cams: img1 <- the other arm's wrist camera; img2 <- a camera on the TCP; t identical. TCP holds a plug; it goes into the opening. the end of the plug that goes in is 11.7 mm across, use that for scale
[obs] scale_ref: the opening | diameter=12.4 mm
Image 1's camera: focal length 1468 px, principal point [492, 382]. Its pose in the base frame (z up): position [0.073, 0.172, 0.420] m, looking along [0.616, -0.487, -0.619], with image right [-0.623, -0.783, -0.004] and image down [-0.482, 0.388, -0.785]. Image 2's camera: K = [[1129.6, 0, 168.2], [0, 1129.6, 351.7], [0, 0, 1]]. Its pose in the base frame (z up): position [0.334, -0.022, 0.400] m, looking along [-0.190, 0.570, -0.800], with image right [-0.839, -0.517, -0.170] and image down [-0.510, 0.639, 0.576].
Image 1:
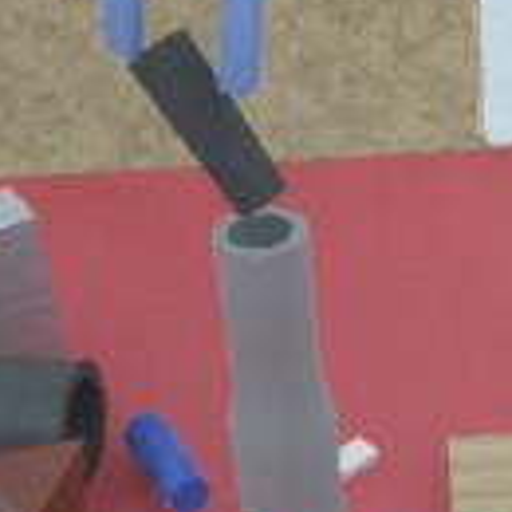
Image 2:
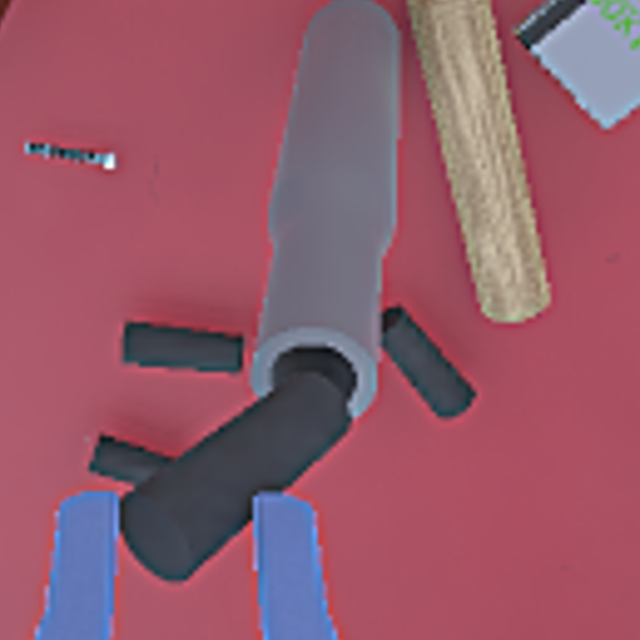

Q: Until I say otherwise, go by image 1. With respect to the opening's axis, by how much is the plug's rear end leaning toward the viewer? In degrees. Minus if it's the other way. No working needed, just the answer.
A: -17
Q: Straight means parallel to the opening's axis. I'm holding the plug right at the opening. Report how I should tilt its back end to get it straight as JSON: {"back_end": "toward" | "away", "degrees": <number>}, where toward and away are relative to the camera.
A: {"back_end": "toward", "degrees": 17}
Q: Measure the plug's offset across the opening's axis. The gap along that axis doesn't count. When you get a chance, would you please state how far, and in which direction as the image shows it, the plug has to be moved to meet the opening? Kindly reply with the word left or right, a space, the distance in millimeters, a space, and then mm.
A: left 1 mm
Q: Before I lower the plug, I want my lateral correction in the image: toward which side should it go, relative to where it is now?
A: The left.
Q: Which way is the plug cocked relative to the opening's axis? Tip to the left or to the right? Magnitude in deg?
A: right, 28°
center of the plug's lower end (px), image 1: [263, 199]
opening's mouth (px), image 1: [260, 231]
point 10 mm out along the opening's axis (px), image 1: [254, 184]
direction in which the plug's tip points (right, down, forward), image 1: [0.51, 0.77, 0.39]
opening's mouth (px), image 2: [313, 379]
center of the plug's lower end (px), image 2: [318, 406]
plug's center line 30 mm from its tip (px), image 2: [171, 524]
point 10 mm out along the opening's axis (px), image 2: [308, 424]
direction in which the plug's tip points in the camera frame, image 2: [0.67, -0.44, 0.60]
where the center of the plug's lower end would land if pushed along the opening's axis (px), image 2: [321, 377]
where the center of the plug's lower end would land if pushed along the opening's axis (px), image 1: [266, 230]
